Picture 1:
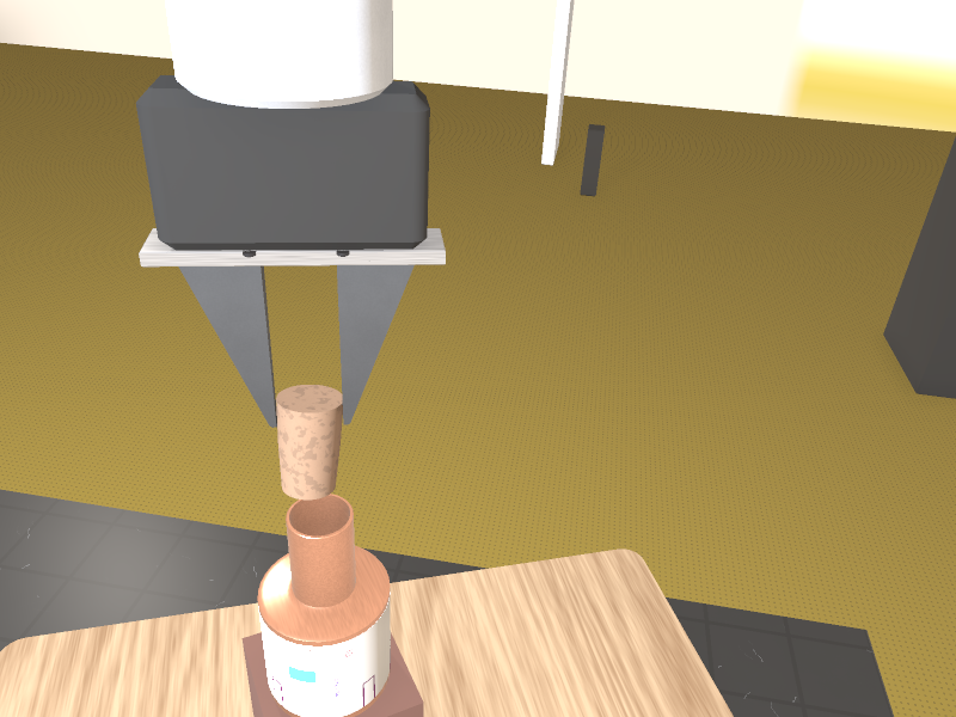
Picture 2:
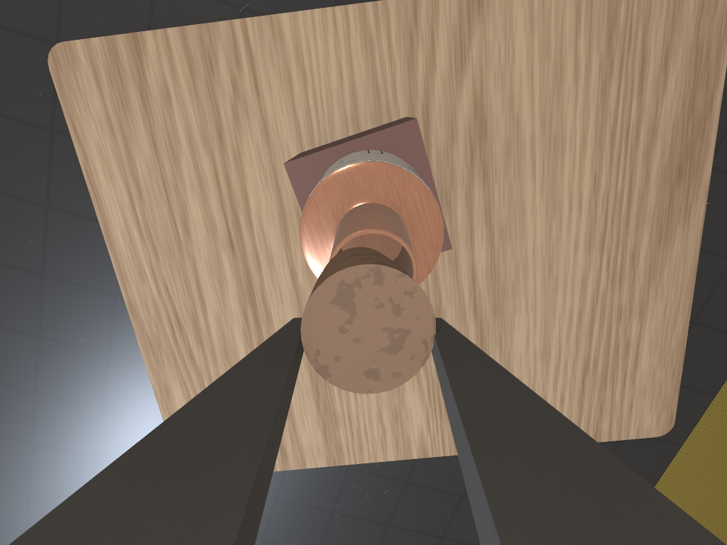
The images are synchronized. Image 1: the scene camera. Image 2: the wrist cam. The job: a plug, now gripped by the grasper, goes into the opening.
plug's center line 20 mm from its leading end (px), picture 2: (363, 302)
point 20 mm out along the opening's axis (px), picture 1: (317, 481)
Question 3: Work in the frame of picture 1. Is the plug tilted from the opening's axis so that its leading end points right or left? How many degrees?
left, 4 deg
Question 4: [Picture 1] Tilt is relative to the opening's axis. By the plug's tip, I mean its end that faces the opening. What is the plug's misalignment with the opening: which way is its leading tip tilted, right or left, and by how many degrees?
Left, 4 degrees
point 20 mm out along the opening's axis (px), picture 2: (373, 295)
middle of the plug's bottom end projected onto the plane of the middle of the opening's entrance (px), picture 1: (310, 512)
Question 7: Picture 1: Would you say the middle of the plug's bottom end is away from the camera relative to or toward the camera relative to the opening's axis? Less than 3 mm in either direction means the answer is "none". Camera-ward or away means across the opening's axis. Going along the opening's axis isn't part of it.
none
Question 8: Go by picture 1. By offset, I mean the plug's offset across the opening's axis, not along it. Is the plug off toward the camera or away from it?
away
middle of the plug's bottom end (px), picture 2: (359, 285)
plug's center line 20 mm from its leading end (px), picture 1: (309, 447)
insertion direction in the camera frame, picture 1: [-0.05, 0.85, 0.52]
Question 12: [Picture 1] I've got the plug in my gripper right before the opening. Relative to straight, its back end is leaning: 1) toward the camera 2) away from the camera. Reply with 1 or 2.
2
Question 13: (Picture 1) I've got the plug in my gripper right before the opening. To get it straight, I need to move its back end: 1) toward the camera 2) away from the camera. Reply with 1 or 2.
1
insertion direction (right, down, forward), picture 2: [0.00, -0.34, 0.94]
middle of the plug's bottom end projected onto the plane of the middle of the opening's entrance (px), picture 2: (360, 268)
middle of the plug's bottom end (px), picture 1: (308, 485)
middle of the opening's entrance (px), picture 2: (372, 273)
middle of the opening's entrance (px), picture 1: (319, 514)
